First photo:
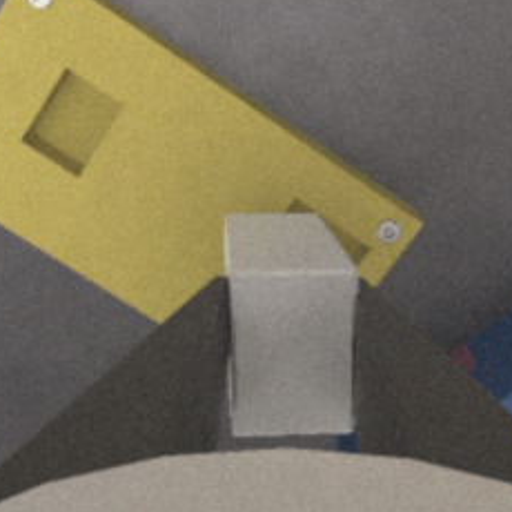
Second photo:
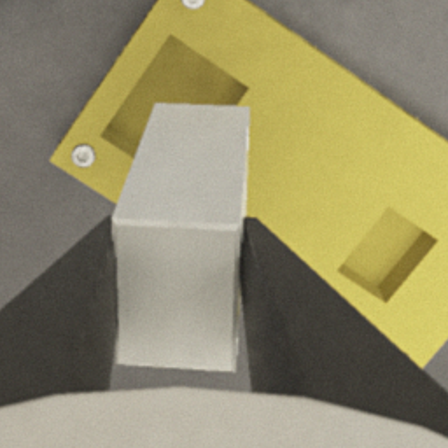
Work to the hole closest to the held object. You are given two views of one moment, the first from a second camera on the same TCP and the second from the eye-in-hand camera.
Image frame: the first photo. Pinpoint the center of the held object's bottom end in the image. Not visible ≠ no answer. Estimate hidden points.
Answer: (270, 274)
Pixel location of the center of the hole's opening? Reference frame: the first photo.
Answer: (298, 271)
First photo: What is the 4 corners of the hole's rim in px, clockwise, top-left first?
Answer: (295, 197), (371, 248), (301, 341), (225, 293)
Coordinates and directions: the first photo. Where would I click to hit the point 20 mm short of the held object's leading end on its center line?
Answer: (278, 300)
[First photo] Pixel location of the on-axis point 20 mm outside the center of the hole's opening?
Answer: (298, 305)
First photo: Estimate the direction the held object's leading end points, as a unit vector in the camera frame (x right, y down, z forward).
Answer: [-0.09, -0.15, 0.98]
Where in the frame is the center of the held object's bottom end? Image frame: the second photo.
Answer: (201, 163)
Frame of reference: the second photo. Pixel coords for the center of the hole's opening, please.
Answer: (173, 112)
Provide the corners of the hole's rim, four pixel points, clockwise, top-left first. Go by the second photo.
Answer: (170, 33), (249, 88), (177, 187), (99, 136)
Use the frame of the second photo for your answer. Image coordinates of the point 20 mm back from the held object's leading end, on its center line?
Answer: (193, 207)
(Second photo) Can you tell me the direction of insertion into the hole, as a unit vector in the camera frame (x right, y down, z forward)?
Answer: [0.00, -0.27, 0.96]
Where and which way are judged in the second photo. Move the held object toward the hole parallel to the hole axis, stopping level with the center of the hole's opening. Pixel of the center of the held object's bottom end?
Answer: (200, 139)
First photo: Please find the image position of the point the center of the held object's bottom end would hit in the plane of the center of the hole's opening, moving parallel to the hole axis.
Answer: (272, 245)
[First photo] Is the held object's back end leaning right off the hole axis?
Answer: yes
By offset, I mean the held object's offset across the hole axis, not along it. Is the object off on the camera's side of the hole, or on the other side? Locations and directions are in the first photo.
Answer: the camera's side
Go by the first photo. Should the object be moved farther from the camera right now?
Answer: Yes
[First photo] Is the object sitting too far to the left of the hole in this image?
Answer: Yes
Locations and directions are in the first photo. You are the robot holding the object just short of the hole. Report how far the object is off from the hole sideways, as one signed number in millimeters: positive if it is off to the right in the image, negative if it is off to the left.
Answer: -5.9 mm
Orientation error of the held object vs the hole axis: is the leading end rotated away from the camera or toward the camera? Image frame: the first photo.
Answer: away
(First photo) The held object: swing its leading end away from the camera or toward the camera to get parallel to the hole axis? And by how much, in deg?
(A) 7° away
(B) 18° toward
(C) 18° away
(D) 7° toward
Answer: D
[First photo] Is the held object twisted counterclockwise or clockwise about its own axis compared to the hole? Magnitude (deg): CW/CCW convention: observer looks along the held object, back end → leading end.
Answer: 34° counterclockwise
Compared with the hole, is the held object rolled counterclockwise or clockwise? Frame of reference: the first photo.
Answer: counterclockwise
